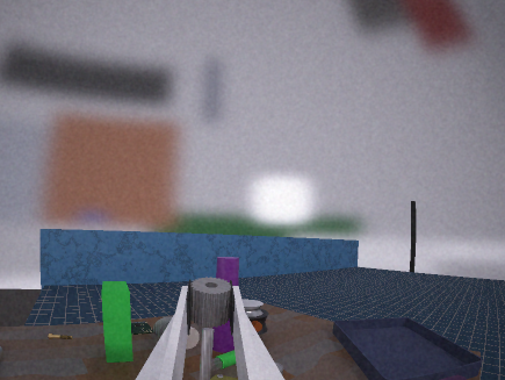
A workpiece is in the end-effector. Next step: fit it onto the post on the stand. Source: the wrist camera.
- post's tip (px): (208, 329)
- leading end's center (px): (209, 316)
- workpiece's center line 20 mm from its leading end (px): (211, 286)
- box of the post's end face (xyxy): [202, 327, 214, 330]
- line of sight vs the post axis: 75°
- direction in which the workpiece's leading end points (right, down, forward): [-0.07, 0.97, 0.25]
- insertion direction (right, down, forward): [-0.07, 0.99, -0.08]
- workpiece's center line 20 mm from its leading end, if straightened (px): (211, 284)
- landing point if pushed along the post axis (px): (208, 329)
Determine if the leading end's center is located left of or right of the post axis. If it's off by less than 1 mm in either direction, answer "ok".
ok
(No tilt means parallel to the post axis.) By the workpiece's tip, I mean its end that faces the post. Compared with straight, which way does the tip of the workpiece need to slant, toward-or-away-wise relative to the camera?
Toward the camera
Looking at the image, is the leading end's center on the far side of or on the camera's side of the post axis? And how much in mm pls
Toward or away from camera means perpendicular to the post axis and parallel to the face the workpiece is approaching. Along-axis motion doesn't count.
Unclear from this view: somewhere between 10 mm to the camera's side and 2 mm to the far side. A closer look or another angle would help.
